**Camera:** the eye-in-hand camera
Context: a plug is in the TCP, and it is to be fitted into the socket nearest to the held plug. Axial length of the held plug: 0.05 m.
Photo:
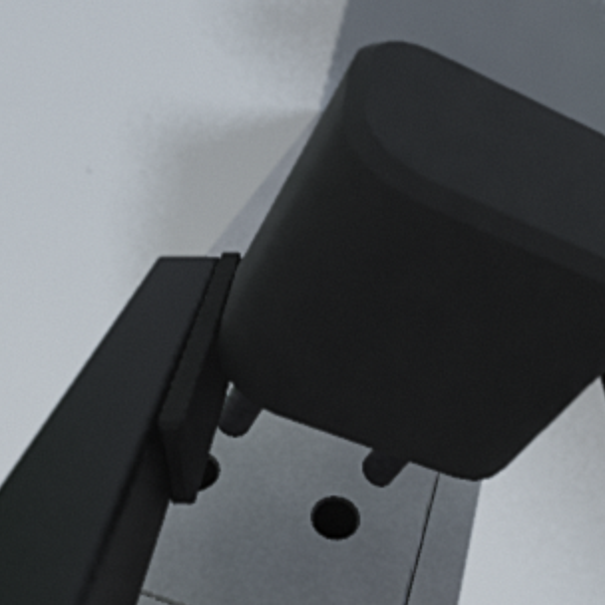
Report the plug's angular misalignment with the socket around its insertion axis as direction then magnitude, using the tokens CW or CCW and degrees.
CCW 13

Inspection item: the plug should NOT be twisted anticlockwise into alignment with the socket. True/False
True

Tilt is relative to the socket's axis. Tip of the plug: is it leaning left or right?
Left.

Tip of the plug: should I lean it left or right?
Right.

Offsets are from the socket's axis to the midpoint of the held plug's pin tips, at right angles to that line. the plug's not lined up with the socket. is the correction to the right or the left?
to the left

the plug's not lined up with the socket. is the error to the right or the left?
to the right

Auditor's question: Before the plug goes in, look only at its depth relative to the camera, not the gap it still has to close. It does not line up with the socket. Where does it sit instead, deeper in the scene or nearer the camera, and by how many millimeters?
Nearer the camera, 0.8 mm

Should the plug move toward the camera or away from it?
away

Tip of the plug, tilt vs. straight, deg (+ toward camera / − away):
-6°

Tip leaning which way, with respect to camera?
Away from the camera.

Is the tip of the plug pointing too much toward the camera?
No
